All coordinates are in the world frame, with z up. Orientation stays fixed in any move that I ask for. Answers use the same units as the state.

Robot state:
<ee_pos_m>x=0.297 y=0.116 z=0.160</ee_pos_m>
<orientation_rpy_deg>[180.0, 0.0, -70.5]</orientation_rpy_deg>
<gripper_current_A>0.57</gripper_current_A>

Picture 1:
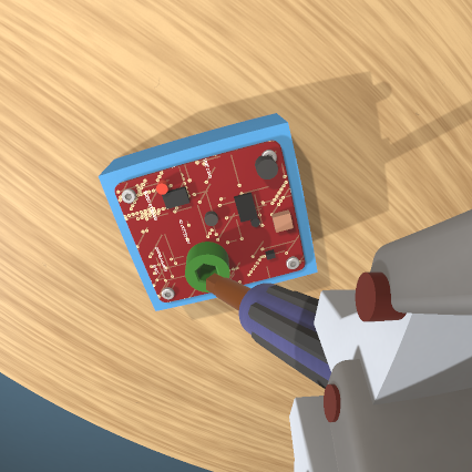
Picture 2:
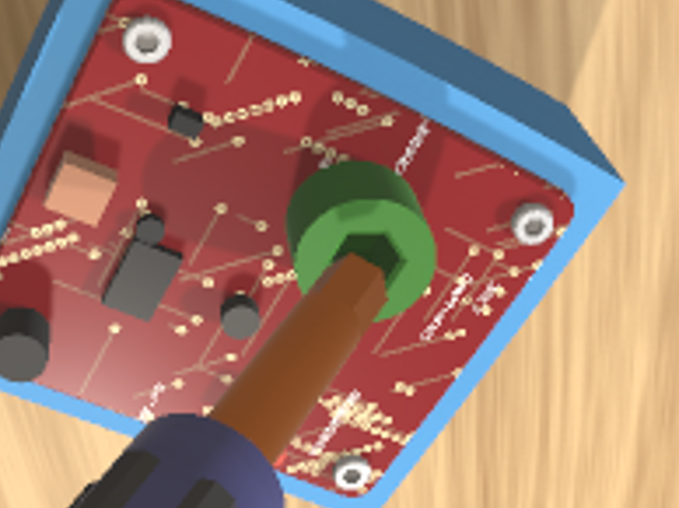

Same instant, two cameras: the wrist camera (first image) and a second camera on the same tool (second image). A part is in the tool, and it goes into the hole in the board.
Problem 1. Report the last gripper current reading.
0.57 A
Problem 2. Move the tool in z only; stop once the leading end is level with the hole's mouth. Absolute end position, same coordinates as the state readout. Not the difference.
x=0.297 y=0.116 z=0.153
